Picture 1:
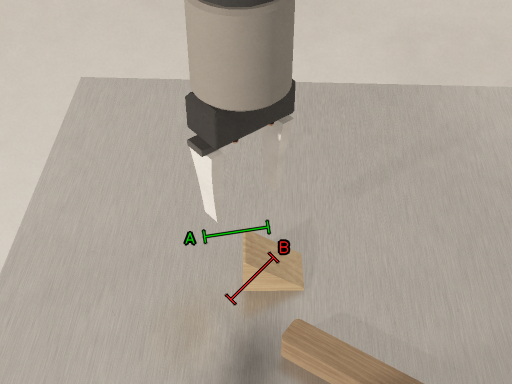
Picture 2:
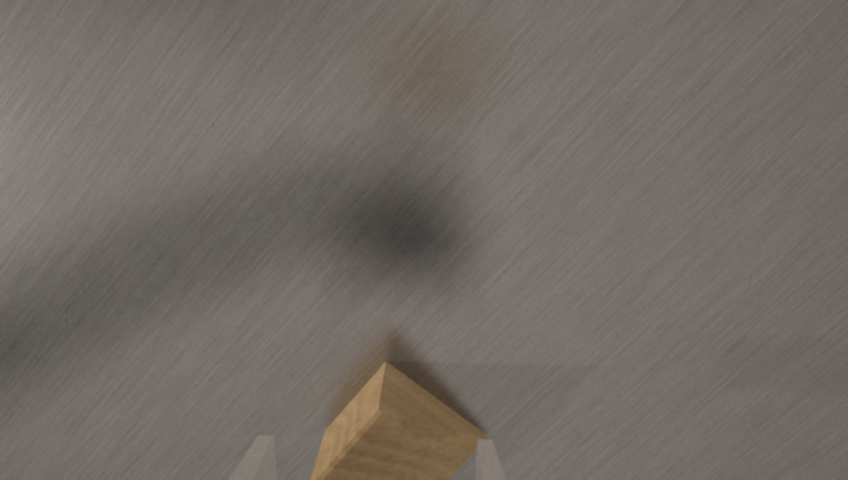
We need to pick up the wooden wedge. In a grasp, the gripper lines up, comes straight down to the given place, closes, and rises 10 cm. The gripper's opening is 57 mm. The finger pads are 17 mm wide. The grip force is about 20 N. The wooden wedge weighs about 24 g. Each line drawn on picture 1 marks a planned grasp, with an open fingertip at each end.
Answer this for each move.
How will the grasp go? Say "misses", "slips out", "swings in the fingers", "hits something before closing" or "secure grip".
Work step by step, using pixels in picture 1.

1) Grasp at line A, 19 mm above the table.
Open fingertips: [204, 236] and [268, 227]
Way in: clear.
Between the pads: nothing. They close 4 mm to the side of it.
Answer: misses
